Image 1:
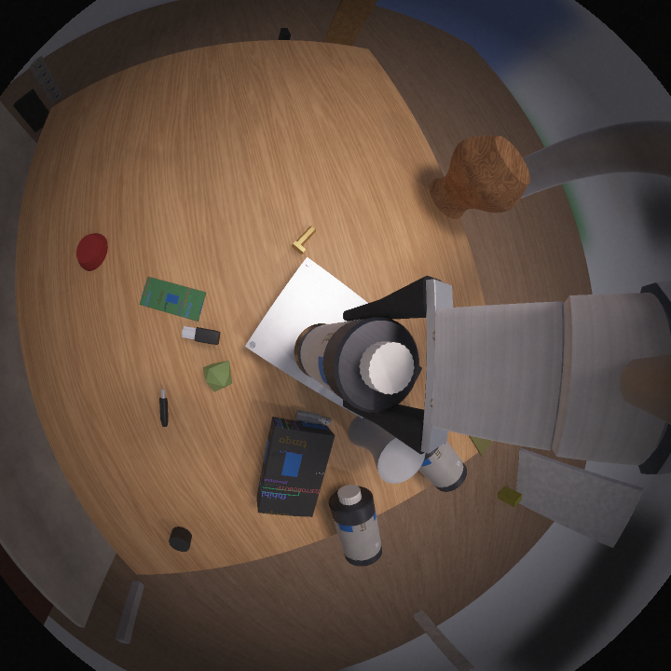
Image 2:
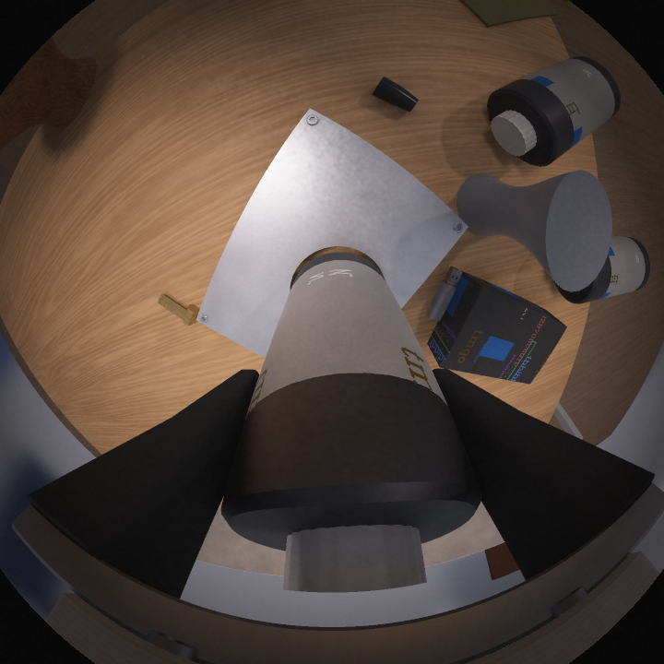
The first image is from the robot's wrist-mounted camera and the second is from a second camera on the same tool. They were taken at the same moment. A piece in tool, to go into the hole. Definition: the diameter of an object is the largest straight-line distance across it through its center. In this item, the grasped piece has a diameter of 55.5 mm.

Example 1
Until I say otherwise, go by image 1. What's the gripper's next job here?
It's lined up and straight, so guide it straight in.
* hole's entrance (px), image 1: (322, 351)
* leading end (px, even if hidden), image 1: (324, 352)
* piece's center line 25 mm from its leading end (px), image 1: (331, 354)
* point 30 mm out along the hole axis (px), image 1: (330, 353)
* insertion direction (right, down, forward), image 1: [-0.31, 0.00, 0.95]
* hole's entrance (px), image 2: (338, 293)
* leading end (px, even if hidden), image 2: (339, 298)
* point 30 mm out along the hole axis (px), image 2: (339, 317)
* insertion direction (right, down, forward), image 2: [0.00, -0.52, 0.85]
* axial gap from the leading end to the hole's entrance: 7.9 mm
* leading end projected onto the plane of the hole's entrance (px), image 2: (339, 293)
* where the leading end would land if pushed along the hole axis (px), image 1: (322, 352)
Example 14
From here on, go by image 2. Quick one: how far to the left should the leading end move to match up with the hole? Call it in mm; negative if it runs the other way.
0.7
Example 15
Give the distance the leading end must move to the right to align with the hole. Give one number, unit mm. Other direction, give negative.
-0.7
